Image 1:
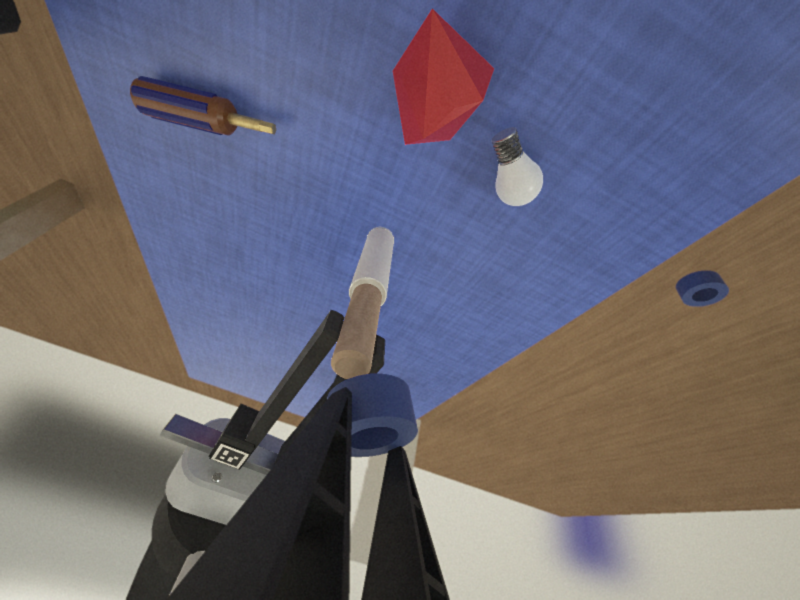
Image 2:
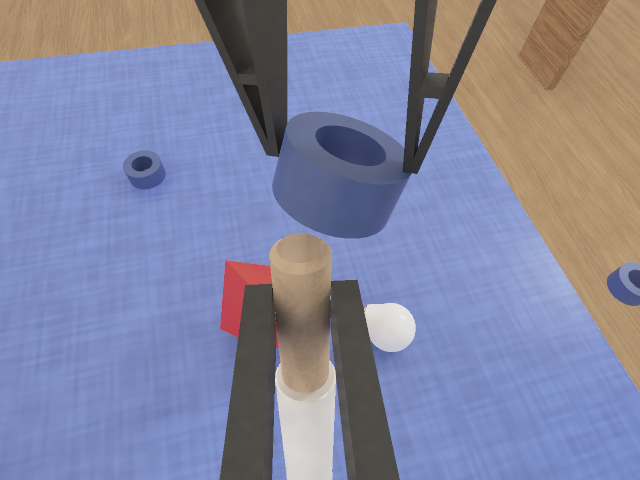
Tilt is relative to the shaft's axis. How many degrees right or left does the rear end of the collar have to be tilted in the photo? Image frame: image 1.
13° left.
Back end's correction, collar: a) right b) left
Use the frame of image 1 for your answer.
b
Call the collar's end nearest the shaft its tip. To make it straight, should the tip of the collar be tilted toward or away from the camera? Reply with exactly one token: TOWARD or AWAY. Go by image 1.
AWAY
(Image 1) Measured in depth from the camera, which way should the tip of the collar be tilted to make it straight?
Away from the camera
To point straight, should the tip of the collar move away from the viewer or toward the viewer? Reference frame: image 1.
away
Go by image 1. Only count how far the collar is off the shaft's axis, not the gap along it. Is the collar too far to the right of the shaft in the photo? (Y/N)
Y
